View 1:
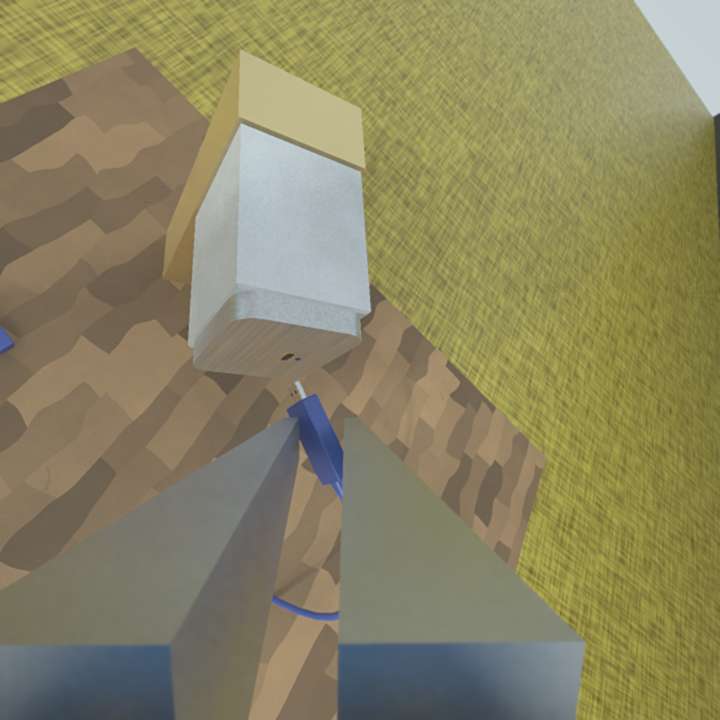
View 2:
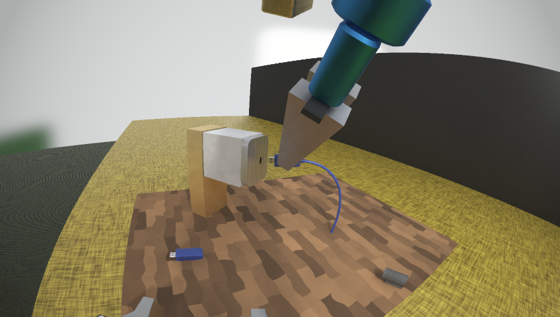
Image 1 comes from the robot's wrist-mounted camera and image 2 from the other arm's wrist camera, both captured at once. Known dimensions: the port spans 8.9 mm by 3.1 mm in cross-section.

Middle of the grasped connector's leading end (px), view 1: [292, 384]
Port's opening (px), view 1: [287, 357]
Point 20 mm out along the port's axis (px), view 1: [287, 409]
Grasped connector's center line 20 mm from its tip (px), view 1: [315, 433]
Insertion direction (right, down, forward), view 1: [-0.06, -0.95, 0.31]
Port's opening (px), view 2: [260, 160]
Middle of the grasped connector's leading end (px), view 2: [268, 160]
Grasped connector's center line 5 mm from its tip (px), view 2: [272, 160]
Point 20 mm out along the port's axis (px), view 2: [274, 163]
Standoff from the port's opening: 10.9 mm
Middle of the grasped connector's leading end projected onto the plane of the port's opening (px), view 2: [261, 158]
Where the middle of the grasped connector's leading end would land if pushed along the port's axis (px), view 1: [292, 355]
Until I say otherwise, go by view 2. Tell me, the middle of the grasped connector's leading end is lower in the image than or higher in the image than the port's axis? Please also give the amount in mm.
2.3 mm higher
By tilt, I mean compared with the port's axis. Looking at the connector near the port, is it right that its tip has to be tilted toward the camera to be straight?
No
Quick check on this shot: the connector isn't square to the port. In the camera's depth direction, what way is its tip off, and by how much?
Toward the camera, 22°
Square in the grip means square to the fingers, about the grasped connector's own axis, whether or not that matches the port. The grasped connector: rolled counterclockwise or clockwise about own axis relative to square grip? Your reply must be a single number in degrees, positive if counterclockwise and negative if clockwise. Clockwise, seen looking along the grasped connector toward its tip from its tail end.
-33
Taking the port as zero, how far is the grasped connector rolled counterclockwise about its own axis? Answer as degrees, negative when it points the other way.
1
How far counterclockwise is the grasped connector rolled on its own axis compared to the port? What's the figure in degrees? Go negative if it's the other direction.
1
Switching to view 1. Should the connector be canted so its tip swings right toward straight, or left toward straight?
Right
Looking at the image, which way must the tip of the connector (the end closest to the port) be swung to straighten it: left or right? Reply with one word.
right
